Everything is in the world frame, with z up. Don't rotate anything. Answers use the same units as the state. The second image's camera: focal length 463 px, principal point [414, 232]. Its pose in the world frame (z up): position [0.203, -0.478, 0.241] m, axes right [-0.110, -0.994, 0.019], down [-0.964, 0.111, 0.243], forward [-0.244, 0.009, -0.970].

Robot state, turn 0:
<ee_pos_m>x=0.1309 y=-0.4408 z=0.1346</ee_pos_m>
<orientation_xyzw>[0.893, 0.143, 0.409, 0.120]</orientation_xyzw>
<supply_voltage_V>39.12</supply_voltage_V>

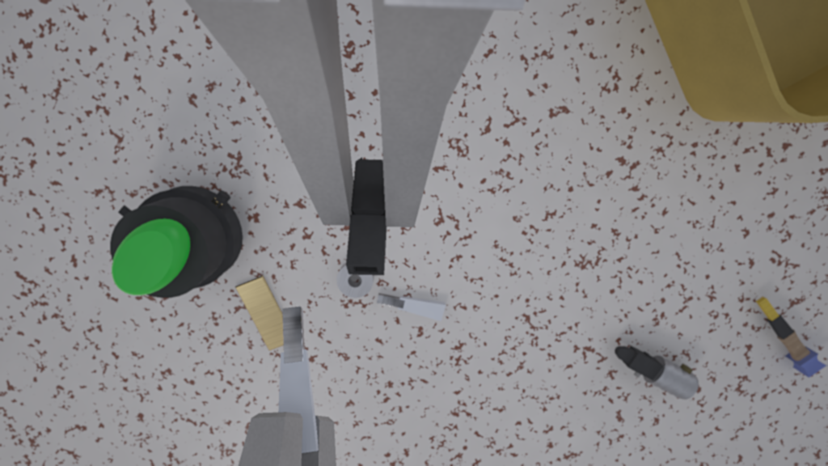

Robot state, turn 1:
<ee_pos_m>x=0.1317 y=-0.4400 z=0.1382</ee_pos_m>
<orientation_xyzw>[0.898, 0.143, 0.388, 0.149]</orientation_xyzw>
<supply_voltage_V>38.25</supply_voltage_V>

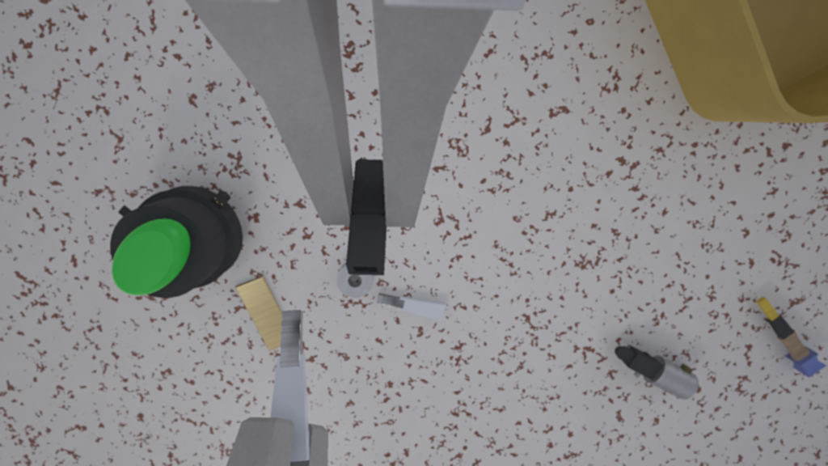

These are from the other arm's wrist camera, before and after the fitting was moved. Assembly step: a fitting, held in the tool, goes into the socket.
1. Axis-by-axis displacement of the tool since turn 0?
x=0.0008 y=0.0008 z=0.0036
